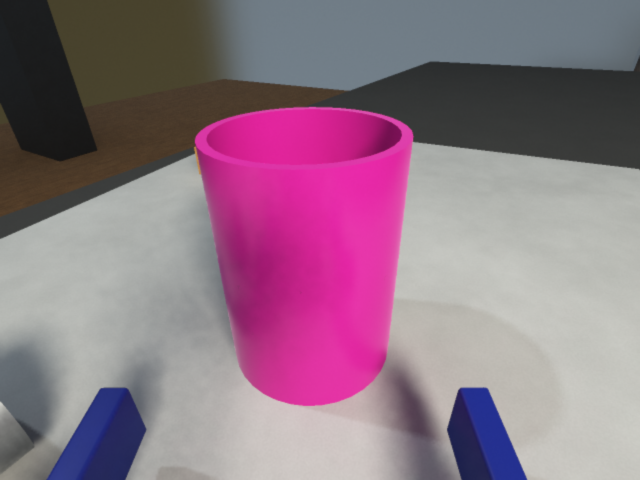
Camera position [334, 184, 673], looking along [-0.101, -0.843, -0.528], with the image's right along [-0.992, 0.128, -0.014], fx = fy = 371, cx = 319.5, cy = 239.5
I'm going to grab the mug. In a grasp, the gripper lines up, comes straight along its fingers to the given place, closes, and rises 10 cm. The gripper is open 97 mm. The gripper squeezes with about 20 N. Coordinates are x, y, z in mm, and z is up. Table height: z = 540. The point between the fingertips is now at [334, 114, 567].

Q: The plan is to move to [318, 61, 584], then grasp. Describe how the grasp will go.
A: It's held firmly, and lifts cleanly.

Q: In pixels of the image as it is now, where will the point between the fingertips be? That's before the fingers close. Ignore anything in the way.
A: [323, 263]

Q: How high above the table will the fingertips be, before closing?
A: 44 mm

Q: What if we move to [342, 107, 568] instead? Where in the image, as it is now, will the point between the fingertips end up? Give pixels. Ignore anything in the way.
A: [267, 393]

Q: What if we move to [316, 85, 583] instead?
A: [336, 303]
